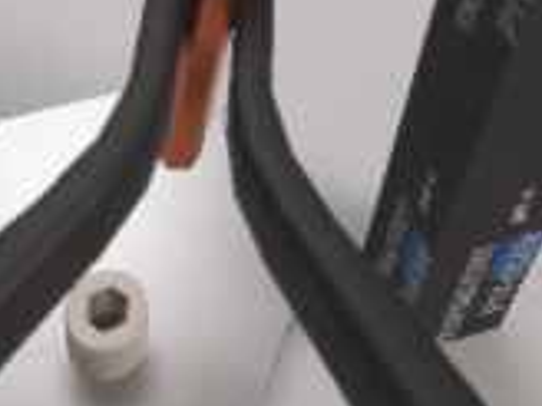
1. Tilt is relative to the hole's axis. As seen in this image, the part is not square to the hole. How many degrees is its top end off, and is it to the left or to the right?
6 degrees, to the right

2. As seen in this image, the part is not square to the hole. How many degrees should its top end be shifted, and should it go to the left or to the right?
6 degrees, to the left

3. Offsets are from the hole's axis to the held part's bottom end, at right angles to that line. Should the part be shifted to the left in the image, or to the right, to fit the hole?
It should be shifted to the left.

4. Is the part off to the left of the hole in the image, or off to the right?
It's off to the right.

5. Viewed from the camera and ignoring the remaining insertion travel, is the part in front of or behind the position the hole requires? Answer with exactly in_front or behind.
behind

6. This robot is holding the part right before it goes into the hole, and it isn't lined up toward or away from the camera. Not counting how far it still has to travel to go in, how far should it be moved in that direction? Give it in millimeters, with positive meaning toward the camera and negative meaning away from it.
+12 mm

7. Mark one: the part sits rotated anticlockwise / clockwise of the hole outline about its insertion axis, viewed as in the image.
clockwise

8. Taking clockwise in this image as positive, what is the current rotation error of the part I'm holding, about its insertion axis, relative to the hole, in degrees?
+23°
